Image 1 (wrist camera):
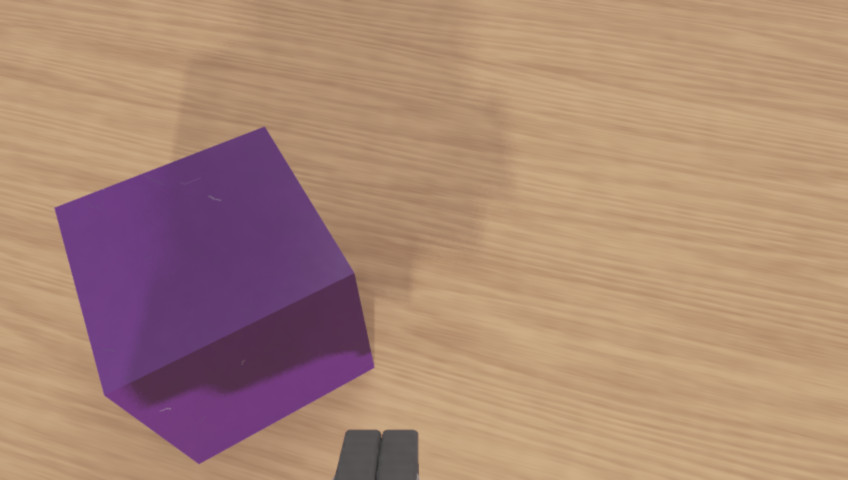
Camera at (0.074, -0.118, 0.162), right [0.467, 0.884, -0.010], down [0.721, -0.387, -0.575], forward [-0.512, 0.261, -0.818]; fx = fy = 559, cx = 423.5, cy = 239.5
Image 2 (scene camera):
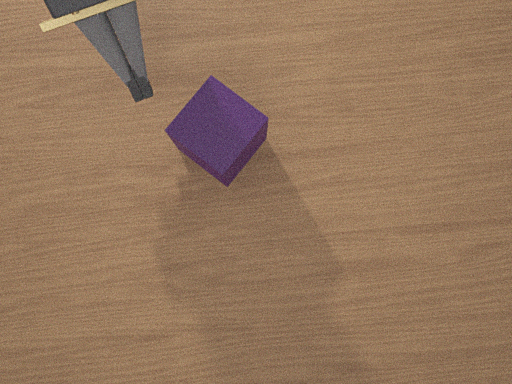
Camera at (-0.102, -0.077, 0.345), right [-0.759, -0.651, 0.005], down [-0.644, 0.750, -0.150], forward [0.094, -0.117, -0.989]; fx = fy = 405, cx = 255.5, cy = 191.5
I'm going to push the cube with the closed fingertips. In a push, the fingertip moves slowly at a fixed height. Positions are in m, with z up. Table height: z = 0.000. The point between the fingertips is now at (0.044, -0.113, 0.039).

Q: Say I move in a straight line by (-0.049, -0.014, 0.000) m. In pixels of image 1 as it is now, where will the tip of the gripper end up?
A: (248, 309)

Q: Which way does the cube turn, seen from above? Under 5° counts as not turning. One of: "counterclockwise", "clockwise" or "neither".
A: neither
